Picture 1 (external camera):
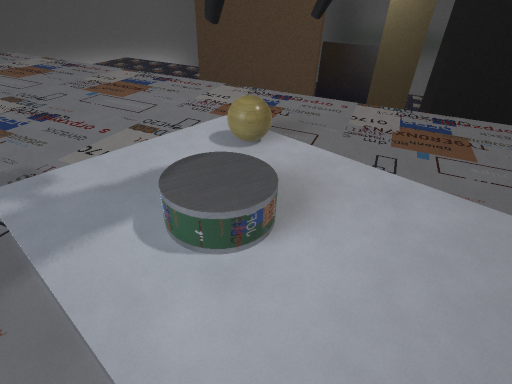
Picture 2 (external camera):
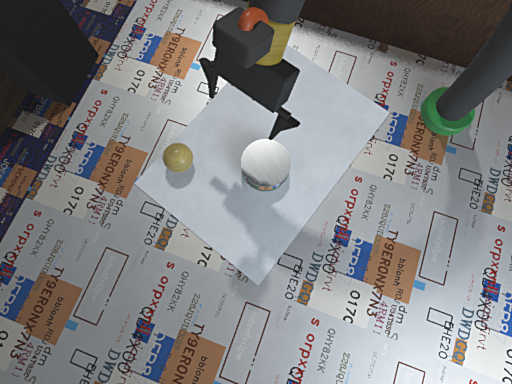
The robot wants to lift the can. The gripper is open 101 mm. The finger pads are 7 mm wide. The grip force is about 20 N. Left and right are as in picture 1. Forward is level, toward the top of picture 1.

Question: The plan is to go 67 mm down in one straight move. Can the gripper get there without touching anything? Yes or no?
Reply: Yes
